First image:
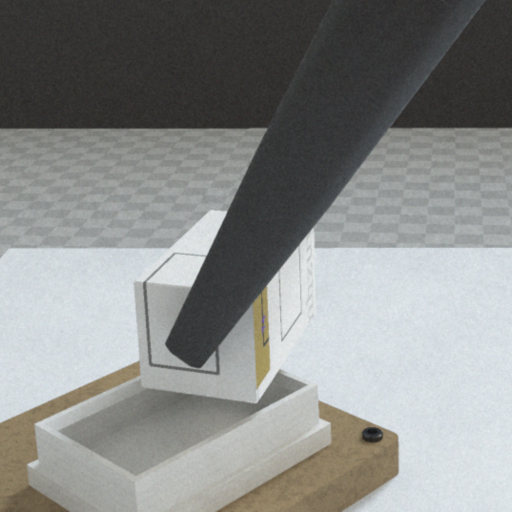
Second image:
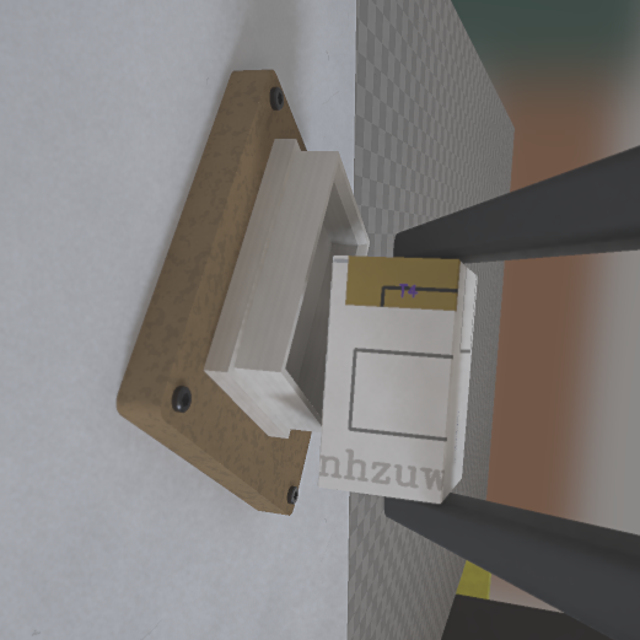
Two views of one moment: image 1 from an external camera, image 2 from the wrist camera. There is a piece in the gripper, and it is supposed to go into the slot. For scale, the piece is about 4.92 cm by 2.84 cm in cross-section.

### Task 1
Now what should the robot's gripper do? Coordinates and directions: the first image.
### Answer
Turn the piece 26° clockwise, as seen from its tail end. Shift the piece 14.2 mm to the left and 12.8 mm nearer to the camera. Then slide it straight in.
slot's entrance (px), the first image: (178, 403)
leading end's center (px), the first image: (234, 349)
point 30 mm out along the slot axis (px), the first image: (170, 287)
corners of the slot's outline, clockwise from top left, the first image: (56, 423), (213, 350), (296, 385), (137, 469)
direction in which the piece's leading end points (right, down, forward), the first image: [0.05, 0.96, 0.29]
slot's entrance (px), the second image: (332, 296)
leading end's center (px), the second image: (345, 370)
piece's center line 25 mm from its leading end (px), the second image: (452, 379)
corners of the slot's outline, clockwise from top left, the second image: (339, 173), (364, 245), (326, 414), (290, 364)
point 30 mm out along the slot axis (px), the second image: (454, 304)
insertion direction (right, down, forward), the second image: [-0.96, -0.09, 0.28]
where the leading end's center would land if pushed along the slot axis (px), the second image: (315, 367)
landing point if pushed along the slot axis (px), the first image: (235, 375)
